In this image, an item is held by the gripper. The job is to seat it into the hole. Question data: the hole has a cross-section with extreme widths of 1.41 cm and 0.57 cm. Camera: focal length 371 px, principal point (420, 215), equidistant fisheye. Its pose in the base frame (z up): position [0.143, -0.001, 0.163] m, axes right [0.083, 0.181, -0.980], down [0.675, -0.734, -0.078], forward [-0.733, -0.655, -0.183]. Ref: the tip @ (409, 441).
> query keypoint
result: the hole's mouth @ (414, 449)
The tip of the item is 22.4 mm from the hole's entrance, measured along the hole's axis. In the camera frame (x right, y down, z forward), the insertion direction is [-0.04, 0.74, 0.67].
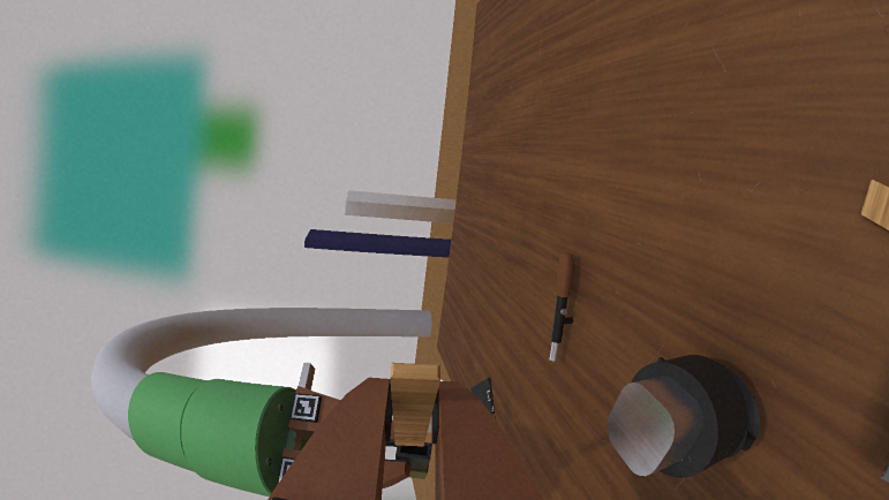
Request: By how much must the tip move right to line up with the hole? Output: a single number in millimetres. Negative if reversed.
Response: 2.7
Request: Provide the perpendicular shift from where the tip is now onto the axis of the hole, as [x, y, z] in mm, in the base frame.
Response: [-0.4, 0.4, -2.8]
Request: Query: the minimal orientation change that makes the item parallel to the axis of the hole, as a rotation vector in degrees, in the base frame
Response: [0, 0, 0]
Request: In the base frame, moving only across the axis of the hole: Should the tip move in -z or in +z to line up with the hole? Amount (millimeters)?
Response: 2.8 mm -z
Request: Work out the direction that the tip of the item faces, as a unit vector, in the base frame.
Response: [0.00, -0.99, -0.14]
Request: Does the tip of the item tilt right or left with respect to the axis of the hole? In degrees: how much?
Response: 0 degrees
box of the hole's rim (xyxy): [399, 442, 428, 456]
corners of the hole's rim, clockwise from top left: (401, 442), (428, 446), (426, 456), (399, 452)
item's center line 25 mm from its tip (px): (410, 428)
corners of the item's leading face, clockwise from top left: (397, 437), (422, 438), (421, 445), (396, 443)
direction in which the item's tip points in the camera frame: [-0.04, 0.74, 0.67]
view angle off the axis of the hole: 12 degrees
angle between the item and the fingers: 71 degrees
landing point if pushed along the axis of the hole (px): (408, 450)
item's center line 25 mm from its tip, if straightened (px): (410, 428)
